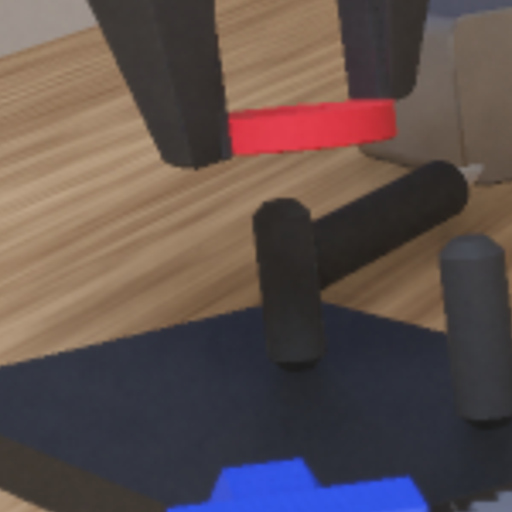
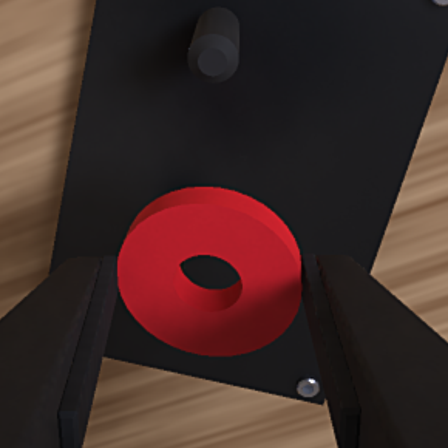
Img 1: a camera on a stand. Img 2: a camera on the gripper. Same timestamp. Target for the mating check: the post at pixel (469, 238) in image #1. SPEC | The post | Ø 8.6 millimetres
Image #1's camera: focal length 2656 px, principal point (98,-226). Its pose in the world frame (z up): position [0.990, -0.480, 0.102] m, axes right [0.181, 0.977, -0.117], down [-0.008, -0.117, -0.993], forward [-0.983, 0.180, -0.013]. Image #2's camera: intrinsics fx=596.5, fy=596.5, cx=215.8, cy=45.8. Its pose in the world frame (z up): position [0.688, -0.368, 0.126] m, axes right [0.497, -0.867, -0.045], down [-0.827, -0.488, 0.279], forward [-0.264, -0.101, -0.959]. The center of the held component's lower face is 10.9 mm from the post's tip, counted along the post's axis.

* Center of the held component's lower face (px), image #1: (293,145)
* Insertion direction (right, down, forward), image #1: [0.12, 0.99, 0.01]
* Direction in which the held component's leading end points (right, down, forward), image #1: [0.09, 0.99, -0.08]
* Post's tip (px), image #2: (212,62)
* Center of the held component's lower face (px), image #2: (211,262)
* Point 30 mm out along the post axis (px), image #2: (199,141)
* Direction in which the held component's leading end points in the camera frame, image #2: [0.13, -0.33, 0.94]
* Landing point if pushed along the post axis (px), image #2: (214,224)
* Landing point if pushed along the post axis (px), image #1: (302,223)
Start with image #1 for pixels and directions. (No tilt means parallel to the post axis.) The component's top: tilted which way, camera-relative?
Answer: Away from the camera.
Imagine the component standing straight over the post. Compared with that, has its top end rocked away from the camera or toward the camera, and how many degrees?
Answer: Away from the camera, 5.6 degrees.
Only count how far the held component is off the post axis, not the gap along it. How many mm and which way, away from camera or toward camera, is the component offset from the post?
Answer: 21.1 mm away from the camera.
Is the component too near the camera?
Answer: No
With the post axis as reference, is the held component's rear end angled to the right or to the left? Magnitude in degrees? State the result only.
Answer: Right, 1.0°
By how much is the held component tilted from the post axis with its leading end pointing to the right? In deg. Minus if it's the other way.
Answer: -1.0
